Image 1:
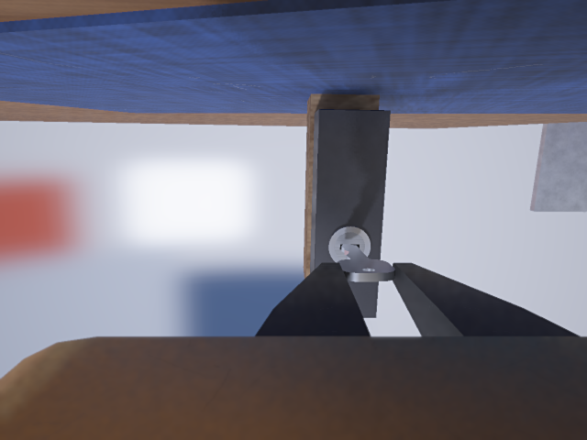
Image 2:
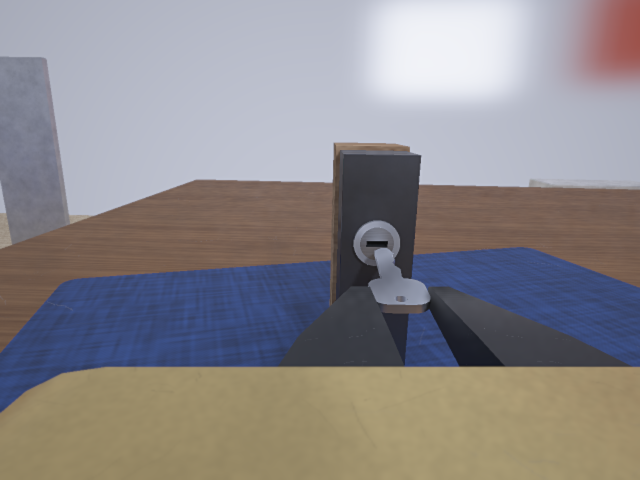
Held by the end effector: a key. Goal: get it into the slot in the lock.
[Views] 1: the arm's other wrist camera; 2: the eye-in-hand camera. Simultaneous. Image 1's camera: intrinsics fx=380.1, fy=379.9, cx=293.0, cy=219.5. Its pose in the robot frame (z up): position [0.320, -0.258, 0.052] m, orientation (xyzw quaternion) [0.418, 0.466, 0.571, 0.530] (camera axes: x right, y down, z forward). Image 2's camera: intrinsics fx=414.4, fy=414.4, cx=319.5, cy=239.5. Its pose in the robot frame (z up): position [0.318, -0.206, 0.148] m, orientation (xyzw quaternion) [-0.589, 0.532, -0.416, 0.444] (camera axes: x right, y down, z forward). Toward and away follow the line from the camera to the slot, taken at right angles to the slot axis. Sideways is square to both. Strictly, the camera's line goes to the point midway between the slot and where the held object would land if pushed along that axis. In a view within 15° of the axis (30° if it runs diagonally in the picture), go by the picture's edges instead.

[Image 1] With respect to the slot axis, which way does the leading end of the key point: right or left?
Left
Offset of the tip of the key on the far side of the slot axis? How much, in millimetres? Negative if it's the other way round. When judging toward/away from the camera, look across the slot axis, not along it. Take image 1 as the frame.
-2.5
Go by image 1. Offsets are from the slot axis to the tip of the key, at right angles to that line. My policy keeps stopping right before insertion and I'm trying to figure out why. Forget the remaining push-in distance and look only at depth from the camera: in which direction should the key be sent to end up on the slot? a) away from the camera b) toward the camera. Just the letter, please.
a
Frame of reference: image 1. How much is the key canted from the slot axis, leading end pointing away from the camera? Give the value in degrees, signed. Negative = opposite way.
+3
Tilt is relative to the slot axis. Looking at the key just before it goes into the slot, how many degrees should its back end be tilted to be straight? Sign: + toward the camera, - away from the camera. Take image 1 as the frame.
-3°
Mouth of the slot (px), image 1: [349, 247]
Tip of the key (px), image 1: [345, 246]
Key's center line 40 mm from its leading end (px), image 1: [365, 270]
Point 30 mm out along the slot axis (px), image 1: [361, 269]
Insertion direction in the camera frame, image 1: [-0.01, -0.22, 0.98]
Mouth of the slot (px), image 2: [377, 244]
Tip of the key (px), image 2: [383, 250]
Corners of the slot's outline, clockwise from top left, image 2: [366, 240], [387, 241], [387, 247], [366, 246]
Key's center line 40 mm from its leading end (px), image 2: [398, 295]
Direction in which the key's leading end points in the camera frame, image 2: [0.03, -0.34, 0.94]
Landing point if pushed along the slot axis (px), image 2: [382, 247]
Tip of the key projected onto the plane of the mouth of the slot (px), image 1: [344, 243]
